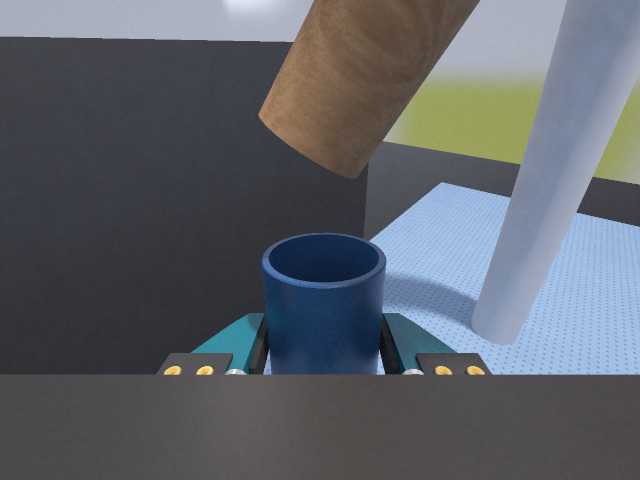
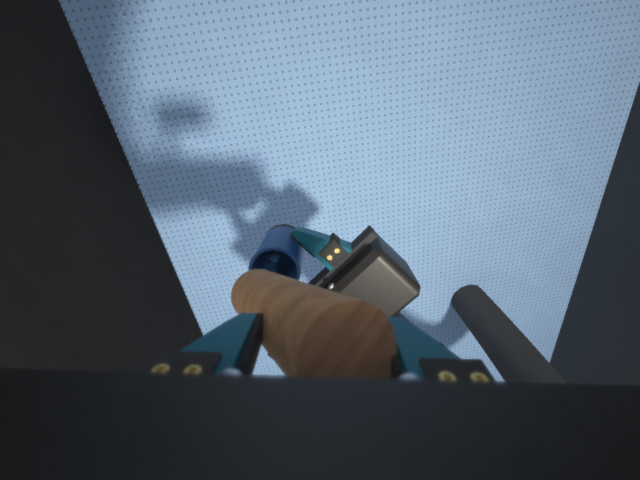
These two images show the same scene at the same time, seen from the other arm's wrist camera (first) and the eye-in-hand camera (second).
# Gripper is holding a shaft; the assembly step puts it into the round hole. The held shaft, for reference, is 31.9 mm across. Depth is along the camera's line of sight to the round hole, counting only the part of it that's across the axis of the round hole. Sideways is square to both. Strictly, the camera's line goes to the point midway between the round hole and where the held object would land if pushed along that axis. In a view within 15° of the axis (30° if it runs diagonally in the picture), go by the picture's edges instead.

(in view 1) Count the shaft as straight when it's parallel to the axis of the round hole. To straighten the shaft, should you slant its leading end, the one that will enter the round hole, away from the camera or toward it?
toward

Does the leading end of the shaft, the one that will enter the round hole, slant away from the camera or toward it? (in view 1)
away

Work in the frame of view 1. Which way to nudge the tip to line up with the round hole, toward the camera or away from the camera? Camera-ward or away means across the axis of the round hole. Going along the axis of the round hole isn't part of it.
toward

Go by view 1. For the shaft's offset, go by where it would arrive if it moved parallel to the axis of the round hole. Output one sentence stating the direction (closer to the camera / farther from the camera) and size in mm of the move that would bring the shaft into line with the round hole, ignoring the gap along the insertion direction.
Move it 4.1 mm closer to the camera.

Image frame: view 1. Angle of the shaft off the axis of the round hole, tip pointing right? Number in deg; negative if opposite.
-32

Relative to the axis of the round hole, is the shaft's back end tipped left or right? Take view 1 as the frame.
right

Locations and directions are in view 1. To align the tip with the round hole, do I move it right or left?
right
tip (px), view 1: (310, 144)
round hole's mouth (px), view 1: (323, 254)
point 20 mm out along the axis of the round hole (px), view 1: (323, 190)
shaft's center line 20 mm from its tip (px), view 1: (351, 76)
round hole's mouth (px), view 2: (274, 271)
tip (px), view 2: (257, 294)
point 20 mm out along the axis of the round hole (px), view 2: (269, 285)
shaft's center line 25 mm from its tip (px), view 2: (267, 301)
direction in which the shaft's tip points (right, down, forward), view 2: [-0.42, 0.02, 0.91]
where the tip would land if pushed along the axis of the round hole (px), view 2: (267, 271)
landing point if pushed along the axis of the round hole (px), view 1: (312, 249)

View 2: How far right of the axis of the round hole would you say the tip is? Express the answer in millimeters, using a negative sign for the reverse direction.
-5.1

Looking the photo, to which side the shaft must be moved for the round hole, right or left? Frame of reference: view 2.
Right
